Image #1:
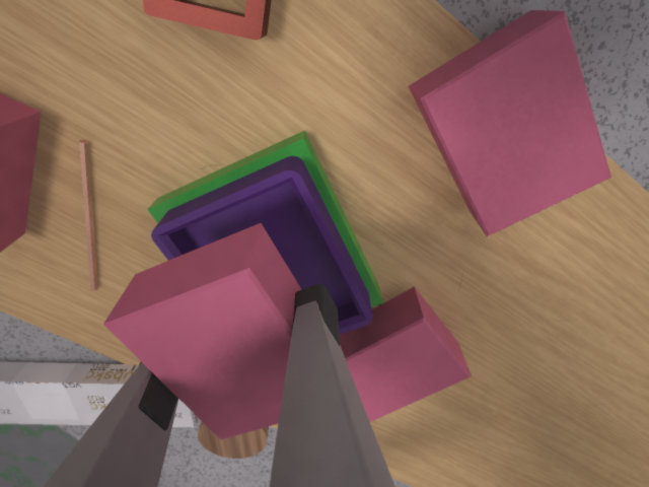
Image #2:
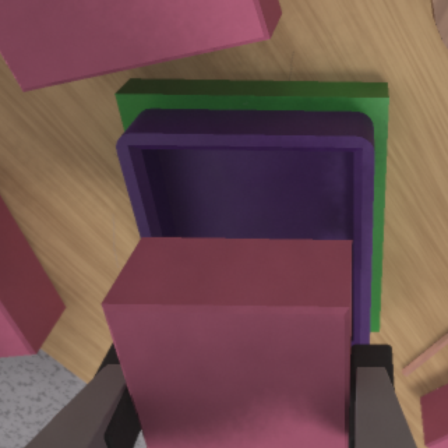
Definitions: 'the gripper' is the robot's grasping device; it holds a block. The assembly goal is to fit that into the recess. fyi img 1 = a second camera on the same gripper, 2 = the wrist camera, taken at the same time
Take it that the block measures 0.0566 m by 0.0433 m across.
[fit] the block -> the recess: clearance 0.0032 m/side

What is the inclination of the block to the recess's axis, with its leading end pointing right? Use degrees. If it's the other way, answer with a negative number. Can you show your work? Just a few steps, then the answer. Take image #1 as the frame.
Leading end at x=245, y=313
20 mm back along its center line: x=234, y=361
If it were straight, that would be at x=232, y=359
The difference has a component of 1.8 px right
At about 3.54 px/mm, that's 1.8 / 3.54 = 0.5 mm
Its rear end leans asin(0.5 / 20) = 1° that way, so its leading end points left
Answer: -1

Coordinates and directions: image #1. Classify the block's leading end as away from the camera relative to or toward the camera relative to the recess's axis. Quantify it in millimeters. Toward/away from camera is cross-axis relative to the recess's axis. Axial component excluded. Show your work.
Image #1: leading end at x=245, y=313, recess at x=268, y=280
Image #2: leading end at x=259, y=336, recess at x=259, y=261
Let g be the gap along the axis, d the offset away from image #1's camera, and s the offset to the right in image #1
s ≈ -5.3 mm
In image #1 it looks 12.2 mm out along the axis: 0.6 g + 0.8 d + 0.02 s = 12.2
In image #2 it looks 17.1 mm out along the axis: 0.63 g - 0.71 d - 0.31 s = 17.1
Solving: g = 22.7 mm, d = -1.6 mm
Answer: Toward, 1.6 mm

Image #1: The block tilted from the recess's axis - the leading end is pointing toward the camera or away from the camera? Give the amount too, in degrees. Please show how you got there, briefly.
Leading end at x=245, y=313
20 mm back along its center line: x=234, y=361
If it were straight, that would be at x=232, y=359
The difference has a component of 1.3 px away from the camera
At about 2.45 px/mm, that's 1.3 / 2.45 = 0.5 mm
Its rear end leans asin(0.5 / 20) = 1° that way, so its leading end points toward the camera
Answer: Toward, 1°

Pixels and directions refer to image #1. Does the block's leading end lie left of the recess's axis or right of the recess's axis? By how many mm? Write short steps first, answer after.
Leading end at x=245, y=313, recess at x=268, y=280
Gap along the axis ≈ 22.8 mm
Pushed straight in, it lands at x=255, y=273
Its miss has a component of 14.0 px left
Scale that way ≈ 2.67 px/mm
Offset = 14.0 / 2.67 = 5.2 mm
Answer: Left, 5.2 mm

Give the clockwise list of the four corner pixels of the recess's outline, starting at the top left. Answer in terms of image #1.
x=165, y=237, x=289, y=184, x=360, y=317, x=252, y=353

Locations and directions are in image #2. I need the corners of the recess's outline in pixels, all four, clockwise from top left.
x=138, y=152, x=353, y=155, x=353, y=345, x=186, y=344

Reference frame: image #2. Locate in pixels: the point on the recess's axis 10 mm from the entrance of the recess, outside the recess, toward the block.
x=253, y=286

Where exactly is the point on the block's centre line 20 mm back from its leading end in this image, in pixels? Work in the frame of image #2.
x=244, y=403

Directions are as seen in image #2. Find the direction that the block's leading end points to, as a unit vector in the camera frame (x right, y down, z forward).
[-0.01, -0.56, 0.83]

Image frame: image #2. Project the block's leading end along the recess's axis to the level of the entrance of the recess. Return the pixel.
x=272, y=275
